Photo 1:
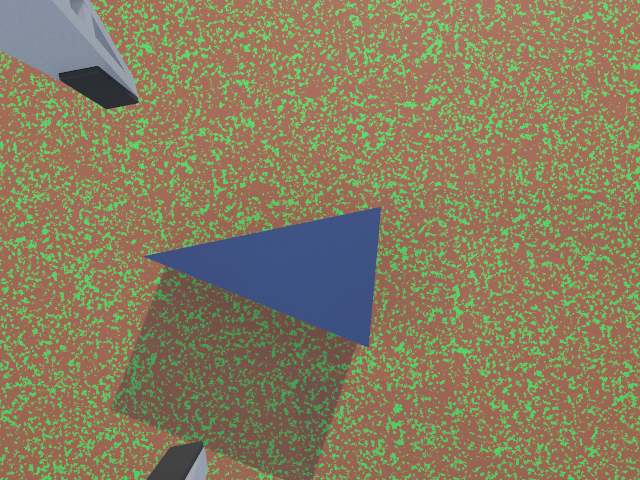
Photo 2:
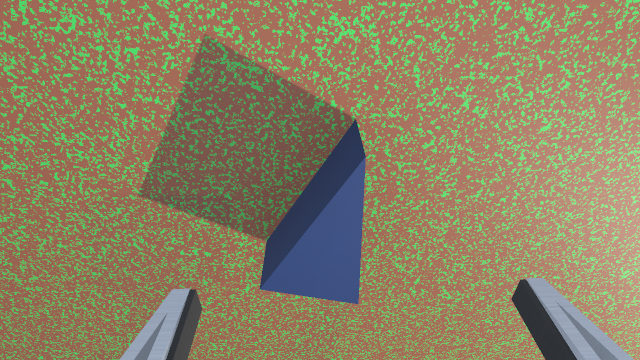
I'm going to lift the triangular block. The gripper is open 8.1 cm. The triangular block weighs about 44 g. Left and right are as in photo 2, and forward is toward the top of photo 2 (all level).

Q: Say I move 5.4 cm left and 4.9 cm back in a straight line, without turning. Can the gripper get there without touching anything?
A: Yes
